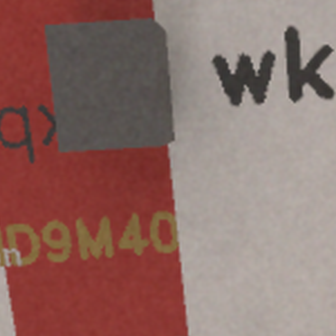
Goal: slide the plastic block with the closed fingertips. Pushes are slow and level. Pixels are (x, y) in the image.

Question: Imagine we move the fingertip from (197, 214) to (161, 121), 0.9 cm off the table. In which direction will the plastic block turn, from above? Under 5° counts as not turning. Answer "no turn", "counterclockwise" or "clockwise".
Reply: counterclockwise

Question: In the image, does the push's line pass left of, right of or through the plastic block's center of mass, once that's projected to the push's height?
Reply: Right of it

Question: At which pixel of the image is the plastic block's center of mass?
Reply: (115, 88)
